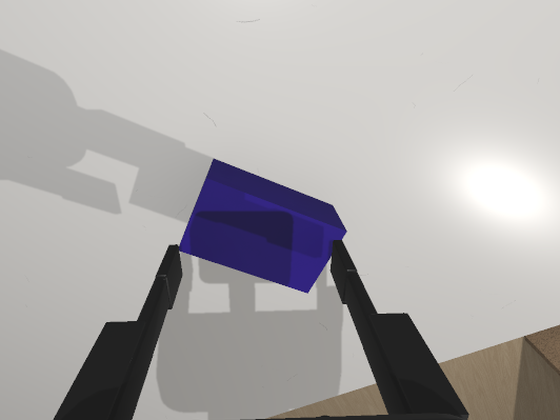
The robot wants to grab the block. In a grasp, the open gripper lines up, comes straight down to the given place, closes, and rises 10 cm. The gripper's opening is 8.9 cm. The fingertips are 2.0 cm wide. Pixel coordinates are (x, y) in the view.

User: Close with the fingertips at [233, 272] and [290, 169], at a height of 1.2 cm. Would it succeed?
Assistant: Yes.
